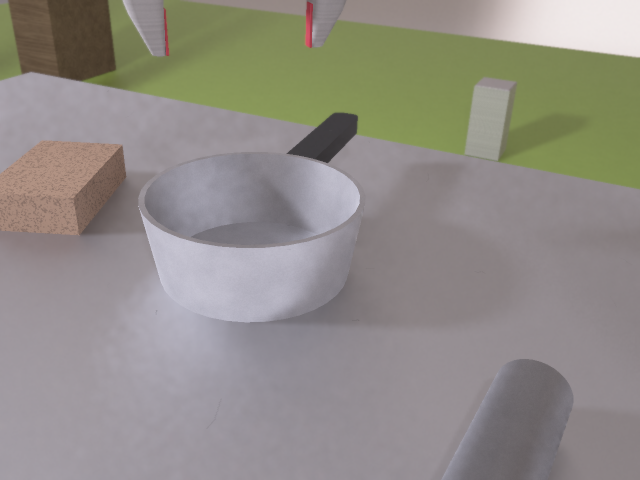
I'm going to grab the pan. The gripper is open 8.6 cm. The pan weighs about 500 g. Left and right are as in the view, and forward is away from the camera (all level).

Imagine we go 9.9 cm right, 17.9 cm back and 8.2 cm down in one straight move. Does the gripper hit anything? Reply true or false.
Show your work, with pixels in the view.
Path of the gripper's tip: [240, 50] to [433, 349]
Height above the table: 13.0 cm to 4.8 cm
Nothing is in the way.
Answer: false
